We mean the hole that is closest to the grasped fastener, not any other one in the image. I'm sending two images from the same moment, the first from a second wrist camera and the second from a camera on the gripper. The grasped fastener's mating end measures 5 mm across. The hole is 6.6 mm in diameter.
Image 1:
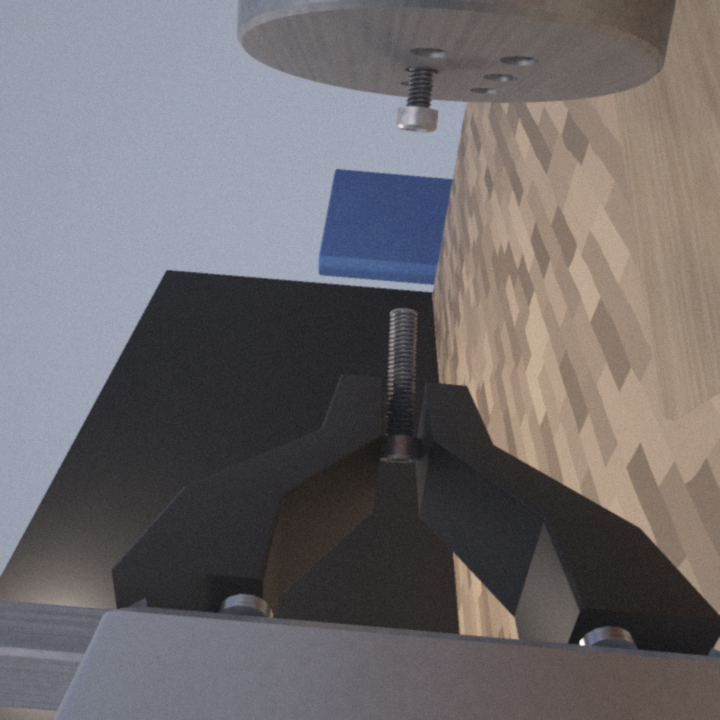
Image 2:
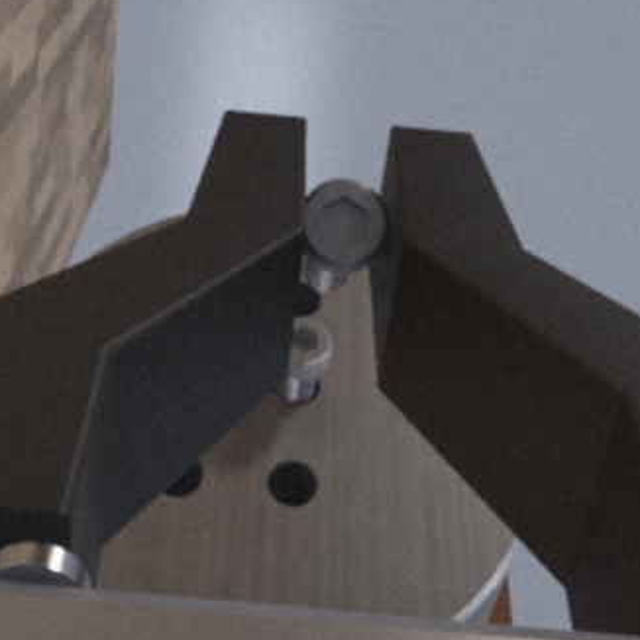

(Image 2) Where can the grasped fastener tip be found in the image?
[326, 269]

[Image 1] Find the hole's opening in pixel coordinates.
[429, 52]

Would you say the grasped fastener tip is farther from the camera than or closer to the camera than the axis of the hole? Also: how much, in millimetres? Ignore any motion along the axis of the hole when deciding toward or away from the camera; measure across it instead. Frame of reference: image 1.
0 mm

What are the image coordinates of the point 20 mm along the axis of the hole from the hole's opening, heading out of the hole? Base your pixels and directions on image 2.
[306, 395]

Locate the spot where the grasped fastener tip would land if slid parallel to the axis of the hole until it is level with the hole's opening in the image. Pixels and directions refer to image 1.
[430, 52]

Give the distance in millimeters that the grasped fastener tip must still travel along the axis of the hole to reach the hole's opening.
43 mm

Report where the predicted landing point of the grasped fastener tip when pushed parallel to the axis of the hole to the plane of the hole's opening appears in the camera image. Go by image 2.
[292, 483]

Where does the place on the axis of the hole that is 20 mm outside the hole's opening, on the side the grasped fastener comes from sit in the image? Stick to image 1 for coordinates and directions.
[417, 179]

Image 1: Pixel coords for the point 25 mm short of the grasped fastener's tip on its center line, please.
[399, 451]

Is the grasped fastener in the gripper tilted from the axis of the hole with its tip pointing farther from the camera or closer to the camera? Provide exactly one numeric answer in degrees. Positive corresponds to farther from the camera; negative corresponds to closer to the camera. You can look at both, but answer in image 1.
30.5

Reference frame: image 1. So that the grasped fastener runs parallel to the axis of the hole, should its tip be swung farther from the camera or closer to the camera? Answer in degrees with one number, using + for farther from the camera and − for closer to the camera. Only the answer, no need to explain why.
-30.5

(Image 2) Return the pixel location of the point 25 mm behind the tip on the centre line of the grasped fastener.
[343, 225]

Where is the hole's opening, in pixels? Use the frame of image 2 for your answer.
[292, 483]

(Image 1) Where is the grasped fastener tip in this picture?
[403, 312]

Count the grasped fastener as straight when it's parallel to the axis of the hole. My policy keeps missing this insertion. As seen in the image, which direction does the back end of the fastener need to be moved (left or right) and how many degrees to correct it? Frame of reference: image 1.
Left, 3.7 degrees

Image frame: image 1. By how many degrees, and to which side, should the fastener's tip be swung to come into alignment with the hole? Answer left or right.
3.7 degrees, right

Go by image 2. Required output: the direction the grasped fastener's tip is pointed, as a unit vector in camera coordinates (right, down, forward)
[-0.01, 0.31, 0.95]
